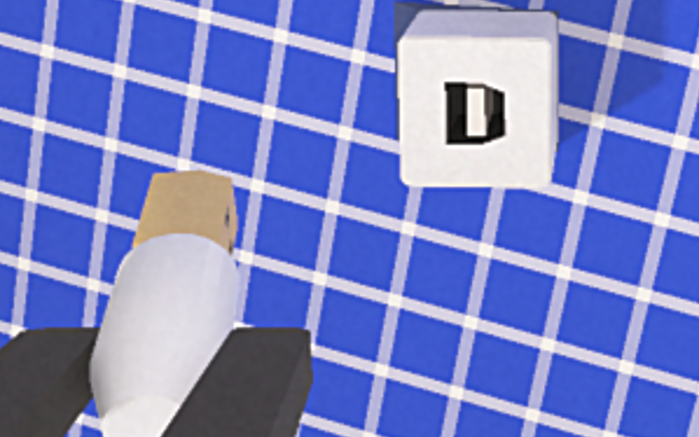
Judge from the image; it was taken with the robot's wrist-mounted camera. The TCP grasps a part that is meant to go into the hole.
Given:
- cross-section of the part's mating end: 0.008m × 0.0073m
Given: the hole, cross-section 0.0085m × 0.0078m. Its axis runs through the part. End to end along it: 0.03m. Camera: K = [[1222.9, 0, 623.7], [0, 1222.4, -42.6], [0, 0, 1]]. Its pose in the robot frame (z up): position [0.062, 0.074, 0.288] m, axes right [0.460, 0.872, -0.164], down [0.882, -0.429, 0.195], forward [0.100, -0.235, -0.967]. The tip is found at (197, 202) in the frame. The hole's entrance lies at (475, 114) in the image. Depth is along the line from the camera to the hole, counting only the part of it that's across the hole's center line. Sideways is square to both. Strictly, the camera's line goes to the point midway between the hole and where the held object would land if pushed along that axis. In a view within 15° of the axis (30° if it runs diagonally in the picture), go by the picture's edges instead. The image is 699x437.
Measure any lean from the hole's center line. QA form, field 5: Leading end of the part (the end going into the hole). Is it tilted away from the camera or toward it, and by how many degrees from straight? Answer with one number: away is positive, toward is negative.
-5°
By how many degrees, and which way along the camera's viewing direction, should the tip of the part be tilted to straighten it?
5° away from the camera
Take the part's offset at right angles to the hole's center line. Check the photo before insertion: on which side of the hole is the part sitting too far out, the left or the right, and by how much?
The left, 22 mm
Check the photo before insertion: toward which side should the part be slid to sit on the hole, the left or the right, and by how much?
The right, 22 mm
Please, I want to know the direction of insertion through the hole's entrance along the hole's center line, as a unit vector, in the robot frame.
[-0.08, -0.14, -0.99]
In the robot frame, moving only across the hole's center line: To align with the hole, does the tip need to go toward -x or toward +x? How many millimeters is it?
+x, 13 mm
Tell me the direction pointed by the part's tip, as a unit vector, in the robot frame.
[-0.34, -0.20, -0.92]
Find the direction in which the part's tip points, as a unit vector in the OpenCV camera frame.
[-0.18, -0.40, 0.90]
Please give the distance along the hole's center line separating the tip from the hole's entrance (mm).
36 mm
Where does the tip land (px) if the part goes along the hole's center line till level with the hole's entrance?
(292, 92)
